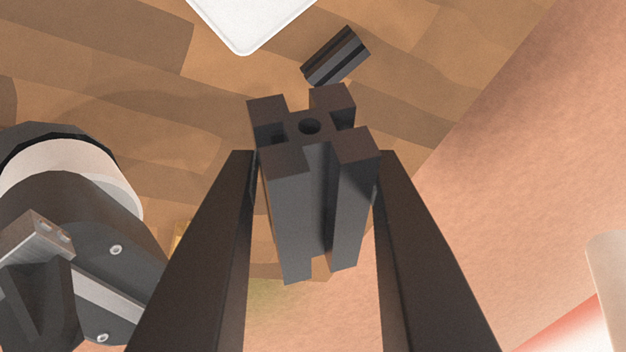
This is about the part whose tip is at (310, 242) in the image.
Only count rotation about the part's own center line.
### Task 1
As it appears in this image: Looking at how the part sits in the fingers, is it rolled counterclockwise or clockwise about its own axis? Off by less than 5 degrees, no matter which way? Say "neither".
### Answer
counterclockwise
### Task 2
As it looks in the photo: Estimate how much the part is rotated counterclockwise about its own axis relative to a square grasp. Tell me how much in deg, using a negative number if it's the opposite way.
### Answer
16
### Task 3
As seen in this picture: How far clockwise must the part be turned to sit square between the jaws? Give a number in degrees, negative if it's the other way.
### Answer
16
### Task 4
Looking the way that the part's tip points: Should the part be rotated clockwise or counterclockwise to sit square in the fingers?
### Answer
clockwise
